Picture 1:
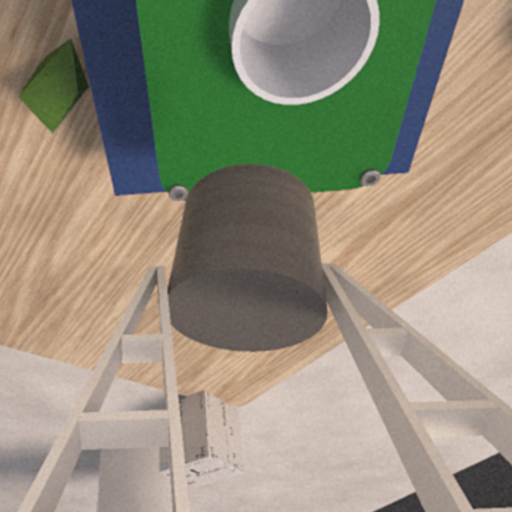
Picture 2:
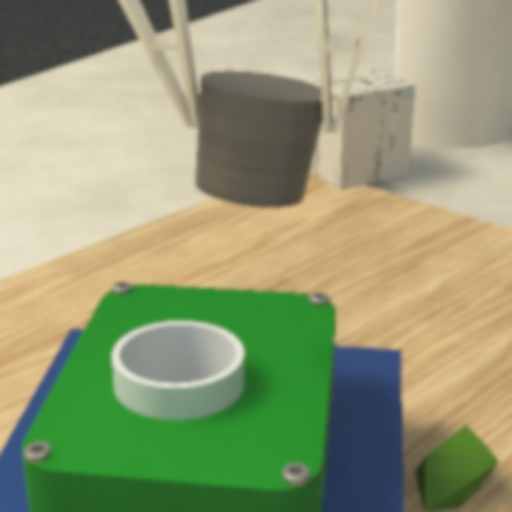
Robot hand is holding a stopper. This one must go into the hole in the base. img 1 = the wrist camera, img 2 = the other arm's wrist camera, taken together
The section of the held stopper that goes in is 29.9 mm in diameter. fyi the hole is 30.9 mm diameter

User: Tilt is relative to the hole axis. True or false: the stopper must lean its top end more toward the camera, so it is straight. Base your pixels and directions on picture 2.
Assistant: True
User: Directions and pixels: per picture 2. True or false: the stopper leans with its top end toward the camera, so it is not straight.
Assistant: False
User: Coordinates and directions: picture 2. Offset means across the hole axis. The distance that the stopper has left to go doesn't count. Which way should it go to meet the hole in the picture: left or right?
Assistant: Left
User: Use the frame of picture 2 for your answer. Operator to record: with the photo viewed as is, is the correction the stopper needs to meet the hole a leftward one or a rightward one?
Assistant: Leftward
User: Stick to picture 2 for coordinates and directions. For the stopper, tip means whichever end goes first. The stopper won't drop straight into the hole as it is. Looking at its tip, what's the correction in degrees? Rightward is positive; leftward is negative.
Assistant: +8°
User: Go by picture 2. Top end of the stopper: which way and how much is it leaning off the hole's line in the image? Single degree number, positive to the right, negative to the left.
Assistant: 8°
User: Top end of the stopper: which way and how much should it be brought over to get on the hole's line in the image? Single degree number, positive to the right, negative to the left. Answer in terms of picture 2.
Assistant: -8°
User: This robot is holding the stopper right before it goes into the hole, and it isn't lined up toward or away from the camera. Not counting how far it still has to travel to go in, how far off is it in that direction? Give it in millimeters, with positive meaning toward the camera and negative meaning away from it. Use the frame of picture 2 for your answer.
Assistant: -12.7 mm
